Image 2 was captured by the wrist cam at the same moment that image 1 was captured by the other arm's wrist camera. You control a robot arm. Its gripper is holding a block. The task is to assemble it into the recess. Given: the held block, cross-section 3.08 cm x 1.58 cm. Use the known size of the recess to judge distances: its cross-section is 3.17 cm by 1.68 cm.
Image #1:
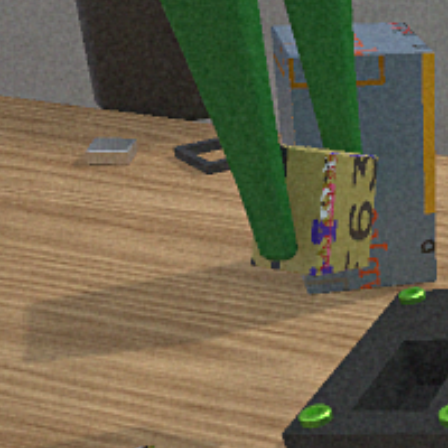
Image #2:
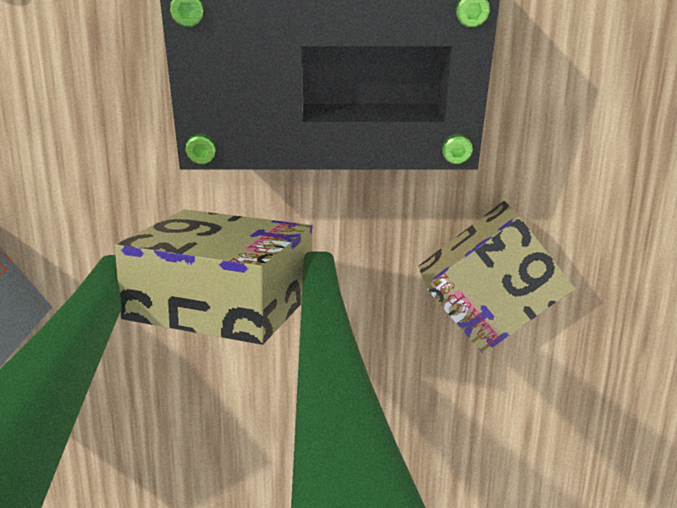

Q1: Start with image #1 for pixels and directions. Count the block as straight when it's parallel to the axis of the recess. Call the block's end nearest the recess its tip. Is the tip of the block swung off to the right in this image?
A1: No.

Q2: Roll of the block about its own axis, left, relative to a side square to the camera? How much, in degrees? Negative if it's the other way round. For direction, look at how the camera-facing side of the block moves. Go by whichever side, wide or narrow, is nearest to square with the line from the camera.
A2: 24

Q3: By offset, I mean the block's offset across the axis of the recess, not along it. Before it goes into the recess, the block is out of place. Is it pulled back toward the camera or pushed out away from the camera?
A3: Pushed out

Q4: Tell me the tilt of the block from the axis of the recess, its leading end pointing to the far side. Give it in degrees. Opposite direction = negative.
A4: -12

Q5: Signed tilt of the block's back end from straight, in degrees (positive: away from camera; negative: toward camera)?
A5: +12°

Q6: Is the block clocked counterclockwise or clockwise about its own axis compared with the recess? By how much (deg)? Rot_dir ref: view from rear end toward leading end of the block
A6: 1° counterclockwise

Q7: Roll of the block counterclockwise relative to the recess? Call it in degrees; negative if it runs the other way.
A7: 1
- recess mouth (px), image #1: (414, 373)
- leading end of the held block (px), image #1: (312, 266)
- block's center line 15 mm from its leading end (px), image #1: (317, 202)
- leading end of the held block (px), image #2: (247, 250)
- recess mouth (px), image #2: (375, 85)
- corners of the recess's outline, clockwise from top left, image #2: (301, 45), (452, 46), (444, 121), (302, 121)
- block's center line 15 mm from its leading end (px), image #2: (216, 273)
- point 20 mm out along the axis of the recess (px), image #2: (382, 118)
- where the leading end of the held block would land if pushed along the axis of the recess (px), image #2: (252, 219)
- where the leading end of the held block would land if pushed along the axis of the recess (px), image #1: (328, 320)
